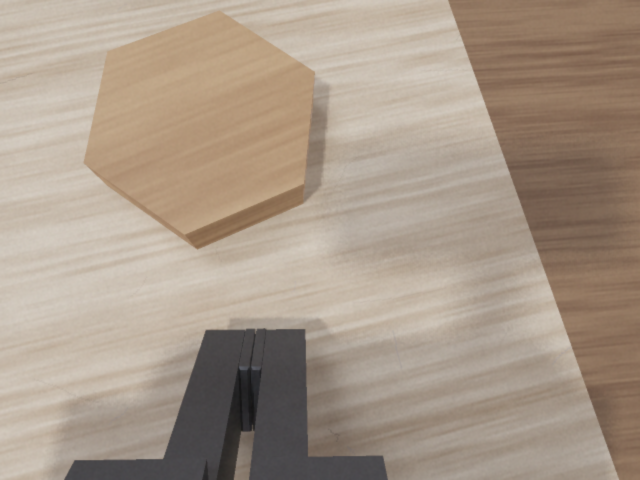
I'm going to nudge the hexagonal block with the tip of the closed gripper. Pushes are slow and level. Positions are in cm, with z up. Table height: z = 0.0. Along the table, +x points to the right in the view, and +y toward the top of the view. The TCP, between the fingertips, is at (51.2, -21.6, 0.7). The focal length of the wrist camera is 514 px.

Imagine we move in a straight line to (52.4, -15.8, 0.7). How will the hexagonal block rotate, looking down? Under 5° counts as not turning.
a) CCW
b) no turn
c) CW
a
